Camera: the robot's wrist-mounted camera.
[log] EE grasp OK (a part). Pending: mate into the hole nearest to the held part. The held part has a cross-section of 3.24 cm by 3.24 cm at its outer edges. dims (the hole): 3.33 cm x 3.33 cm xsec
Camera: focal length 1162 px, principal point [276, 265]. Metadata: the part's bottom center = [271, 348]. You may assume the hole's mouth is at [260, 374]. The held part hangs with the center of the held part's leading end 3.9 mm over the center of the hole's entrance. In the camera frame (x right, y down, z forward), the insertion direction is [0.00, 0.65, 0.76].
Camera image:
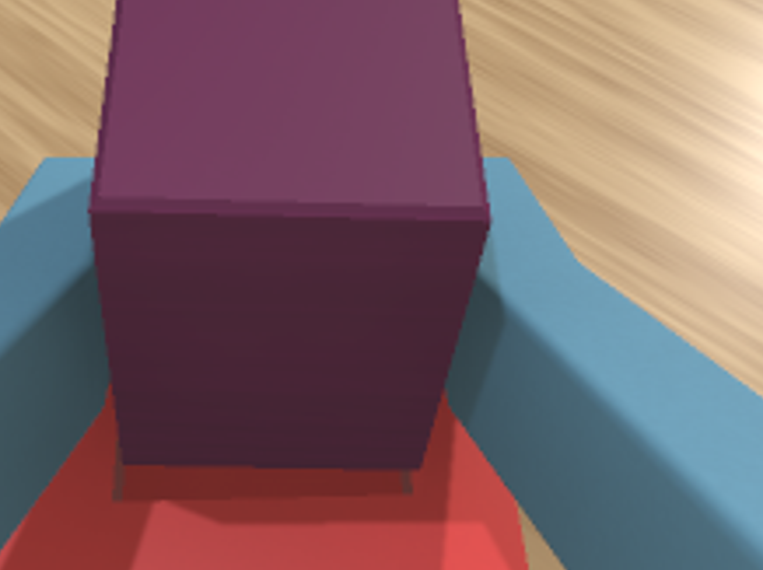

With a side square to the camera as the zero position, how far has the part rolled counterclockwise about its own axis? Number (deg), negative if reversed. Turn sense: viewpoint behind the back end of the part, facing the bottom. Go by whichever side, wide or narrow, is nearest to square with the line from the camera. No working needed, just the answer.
+3
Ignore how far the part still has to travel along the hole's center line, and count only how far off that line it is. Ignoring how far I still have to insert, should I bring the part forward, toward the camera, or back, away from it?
I should bring it forward.
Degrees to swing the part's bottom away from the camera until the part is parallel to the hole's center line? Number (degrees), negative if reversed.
-2
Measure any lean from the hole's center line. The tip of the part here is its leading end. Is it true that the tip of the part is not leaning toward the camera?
Yes
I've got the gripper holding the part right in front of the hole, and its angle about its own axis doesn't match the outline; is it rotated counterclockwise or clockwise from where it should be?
It's rotated 2° clockwise from where it should be.
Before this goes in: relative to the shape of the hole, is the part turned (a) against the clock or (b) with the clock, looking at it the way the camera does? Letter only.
b
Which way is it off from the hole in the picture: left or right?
Right
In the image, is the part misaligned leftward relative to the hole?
No
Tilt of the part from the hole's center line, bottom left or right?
left
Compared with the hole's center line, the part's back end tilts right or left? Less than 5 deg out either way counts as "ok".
ok
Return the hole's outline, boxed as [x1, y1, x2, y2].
[111, 265, 413, 502]
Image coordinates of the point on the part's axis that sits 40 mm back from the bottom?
[288, 101]
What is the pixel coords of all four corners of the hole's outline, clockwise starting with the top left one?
[128, 271], [386, 265], [413, 494], [111, 502]
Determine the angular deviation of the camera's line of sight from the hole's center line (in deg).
35 deg
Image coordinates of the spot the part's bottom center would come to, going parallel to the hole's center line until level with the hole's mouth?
[272, 367]
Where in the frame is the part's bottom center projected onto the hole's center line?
[259, 355]
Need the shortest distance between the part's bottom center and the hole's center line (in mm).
2 mm
